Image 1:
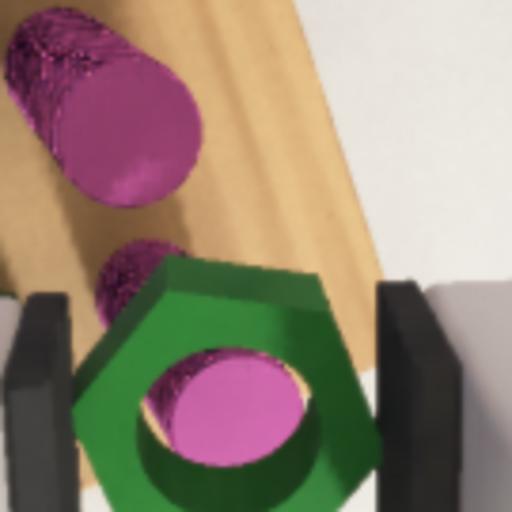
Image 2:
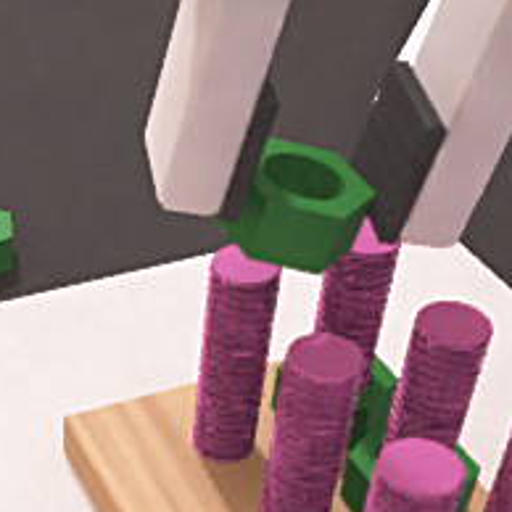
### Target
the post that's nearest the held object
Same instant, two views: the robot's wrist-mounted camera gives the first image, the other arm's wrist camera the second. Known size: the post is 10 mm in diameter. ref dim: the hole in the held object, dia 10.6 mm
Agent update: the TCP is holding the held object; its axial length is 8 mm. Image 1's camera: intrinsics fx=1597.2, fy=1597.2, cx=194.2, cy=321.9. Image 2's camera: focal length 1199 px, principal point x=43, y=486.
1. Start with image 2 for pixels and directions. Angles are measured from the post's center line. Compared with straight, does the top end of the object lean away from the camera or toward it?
away
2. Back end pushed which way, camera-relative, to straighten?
Toward the camera.
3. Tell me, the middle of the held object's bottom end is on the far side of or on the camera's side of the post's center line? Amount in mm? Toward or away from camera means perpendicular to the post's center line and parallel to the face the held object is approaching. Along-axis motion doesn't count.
4.7 mm to the camera's side
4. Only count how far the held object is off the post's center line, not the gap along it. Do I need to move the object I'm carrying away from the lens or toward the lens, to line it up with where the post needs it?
I need to move it away from the lens.
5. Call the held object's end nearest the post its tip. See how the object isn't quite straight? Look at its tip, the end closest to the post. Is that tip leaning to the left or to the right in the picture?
Left
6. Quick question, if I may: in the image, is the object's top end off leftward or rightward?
It is off 11° rightward.
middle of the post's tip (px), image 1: x=237, y=421
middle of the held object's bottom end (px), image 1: x=223, y=386
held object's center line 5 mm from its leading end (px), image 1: x=226, y=414
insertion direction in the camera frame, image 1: [-0.21, -0.28, 0.94]
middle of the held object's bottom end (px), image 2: x=281, y=234
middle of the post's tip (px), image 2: x=246, y=263
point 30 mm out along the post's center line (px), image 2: x=273, y=49
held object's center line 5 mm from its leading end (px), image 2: x=294, y=200
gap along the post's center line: 8.1 mm
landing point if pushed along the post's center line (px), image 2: x=273, y=286
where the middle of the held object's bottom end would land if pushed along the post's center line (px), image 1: x=196, y=347
